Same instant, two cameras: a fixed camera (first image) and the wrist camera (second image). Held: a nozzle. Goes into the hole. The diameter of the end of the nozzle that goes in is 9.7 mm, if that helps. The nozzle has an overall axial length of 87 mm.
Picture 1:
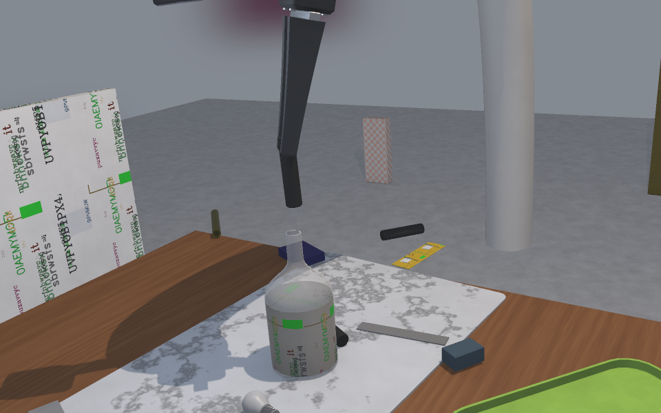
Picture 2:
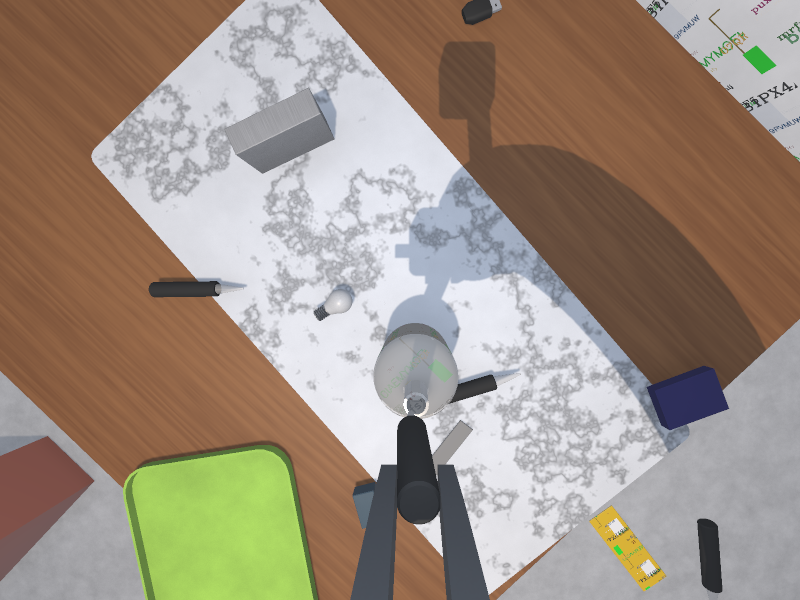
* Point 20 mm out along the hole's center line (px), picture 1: (291, 211)
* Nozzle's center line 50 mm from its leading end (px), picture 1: (290, 177)
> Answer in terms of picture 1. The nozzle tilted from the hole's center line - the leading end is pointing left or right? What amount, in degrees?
Right, 2°
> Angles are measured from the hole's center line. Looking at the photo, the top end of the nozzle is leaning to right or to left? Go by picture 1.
left
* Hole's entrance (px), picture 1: (293, 232)
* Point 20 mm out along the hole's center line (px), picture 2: (416, 418)
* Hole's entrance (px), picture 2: (416, 404)
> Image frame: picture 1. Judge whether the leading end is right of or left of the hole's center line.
Right
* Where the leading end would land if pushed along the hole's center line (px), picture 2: (410, 411)
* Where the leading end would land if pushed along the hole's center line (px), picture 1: (297, 233)
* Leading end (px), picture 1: (297, 232)
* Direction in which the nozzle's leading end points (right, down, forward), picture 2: [-0.01, -0.03, 1.00]
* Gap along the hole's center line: 1.5 mm
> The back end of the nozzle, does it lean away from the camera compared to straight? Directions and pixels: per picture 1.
Yes
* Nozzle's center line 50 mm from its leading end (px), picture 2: (414, 452)
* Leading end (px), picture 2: (410, 411)
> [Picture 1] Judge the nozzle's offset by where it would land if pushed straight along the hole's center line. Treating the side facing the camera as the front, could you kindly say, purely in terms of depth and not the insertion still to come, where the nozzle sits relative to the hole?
In front of it
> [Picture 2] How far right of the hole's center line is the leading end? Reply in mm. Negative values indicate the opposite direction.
-3.5
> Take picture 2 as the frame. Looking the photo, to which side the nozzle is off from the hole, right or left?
Left
